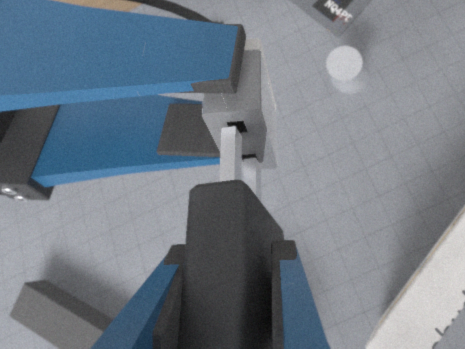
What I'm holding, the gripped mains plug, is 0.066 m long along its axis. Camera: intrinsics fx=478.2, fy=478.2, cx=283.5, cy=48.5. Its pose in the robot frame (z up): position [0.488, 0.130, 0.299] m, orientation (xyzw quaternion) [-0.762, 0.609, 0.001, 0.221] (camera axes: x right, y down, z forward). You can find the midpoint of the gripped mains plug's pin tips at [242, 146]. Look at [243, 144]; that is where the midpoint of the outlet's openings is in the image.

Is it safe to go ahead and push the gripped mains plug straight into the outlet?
No. Roll the gripped mains plug 6° clockwise, as seen from its rear end. Then guide it straight in.

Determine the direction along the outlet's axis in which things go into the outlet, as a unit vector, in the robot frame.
[0.89, 0.37, -0.26]

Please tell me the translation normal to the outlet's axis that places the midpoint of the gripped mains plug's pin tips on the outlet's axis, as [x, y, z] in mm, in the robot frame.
[0.1, -0.3, -0.1]

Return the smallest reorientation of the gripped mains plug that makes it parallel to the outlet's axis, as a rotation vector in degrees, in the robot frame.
[0, 0, 0]

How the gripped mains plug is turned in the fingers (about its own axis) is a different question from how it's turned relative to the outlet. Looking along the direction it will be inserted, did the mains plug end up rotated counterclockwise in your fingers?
Yes

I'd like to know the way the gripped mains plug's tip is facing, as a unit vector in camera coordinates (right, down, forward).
[-0.04, -0.80, 0.59]

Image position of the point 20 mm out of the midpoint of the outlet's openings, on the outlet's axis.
[243, 210]

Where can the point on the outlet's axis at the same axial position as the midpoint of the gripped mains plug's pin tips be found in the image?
[243, 146]
